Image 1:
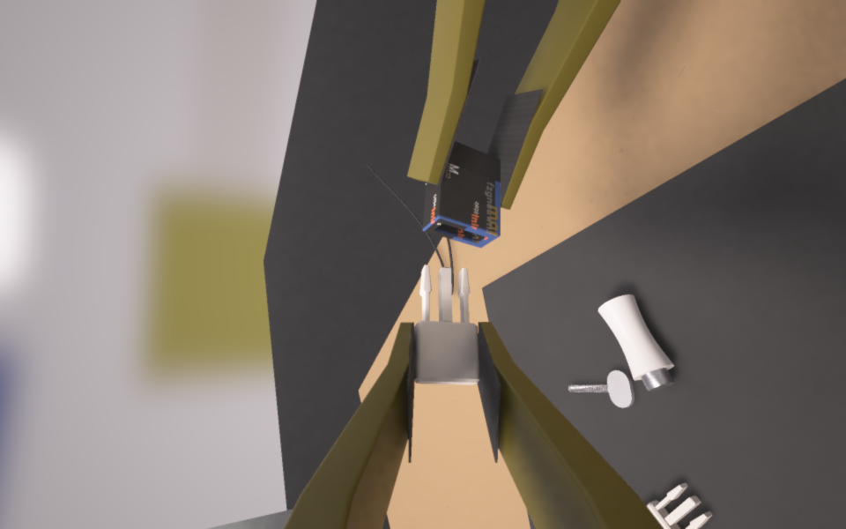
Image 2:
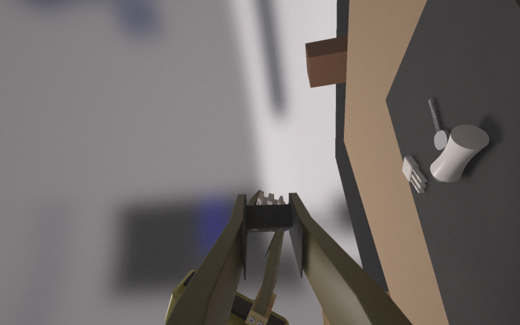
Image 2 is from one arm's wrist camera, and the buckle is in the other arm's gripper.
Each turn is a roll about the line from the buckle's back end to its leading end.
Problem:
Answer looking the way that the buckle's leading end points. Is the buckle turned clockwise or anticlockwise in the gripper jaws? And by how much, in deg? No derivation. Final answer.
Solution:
Clockwise, 11°
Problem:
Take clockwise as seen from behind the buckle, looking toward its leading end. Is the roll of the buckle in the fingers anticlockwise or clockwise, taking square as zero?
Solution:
Clockwise
